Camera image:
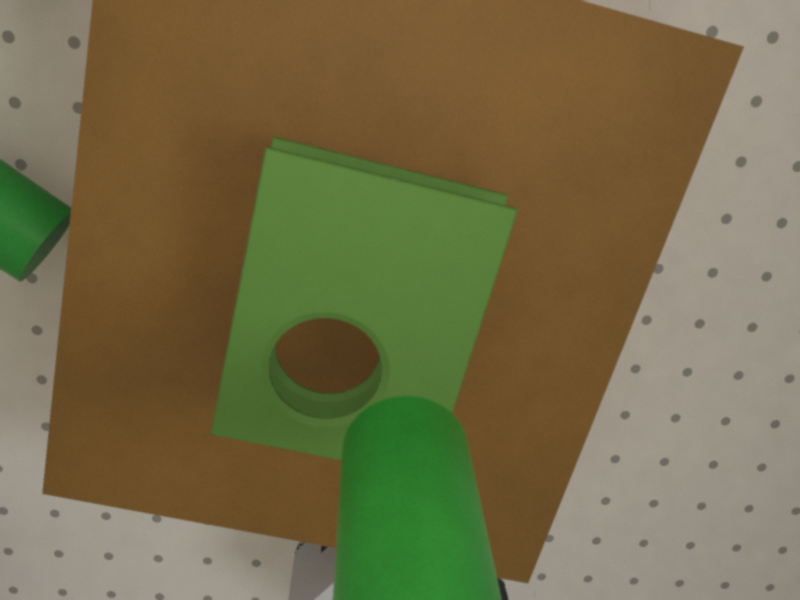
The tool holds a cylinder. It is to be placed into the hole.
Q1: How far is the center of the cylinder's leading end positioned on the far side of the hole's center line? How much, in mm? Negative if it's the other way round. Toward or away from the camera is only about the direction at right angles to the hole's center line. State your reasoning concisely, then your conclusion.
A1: Tip at [405, 451], hole at [325, 371]
Gap along the axis ≈ 28.2 mm
Pushed straight in, it lands at [400, 393]
Its miss has a component of 20.7 px away from the camera
Scale that way ≈ 3.32 px/mm
Offset = 20.7 / 3.32 = 6.2 mm
=> 6.2
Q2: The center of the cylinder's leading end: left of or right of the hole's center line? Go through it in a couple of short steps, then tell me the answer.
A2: Tip at [405, 451], hole at [325, 371]
Gap along the axis ≈ 28.2 mm
Pushed straight in, it lands at [400, 393]
Its miss has a component of 75.7 px right
Scale that way ≈ 3.74 px/mm
Offset = 75.7 / 3.74 = 20.2 mm
=> Right
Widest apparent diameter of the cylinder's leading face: 126 px
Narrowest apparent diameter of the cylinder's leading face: 107 px
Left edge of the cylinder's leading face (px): [342, 450]
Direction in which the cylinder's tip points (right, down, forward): [-0.03, -0.37, 0.93]
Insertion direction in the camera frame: [-0.03, -0.37, 0.93]
